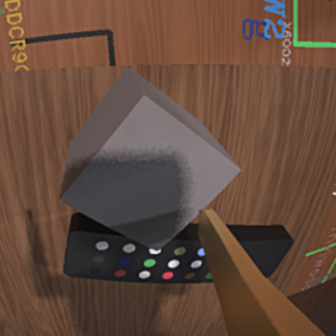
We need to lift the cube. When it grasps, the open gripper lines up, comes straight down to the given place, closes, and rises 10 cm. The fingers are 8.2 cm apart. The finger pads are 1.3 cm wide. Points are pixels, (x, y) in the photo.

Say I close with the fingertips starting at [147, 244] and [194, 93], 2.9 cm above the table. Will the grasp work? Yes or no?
Yes
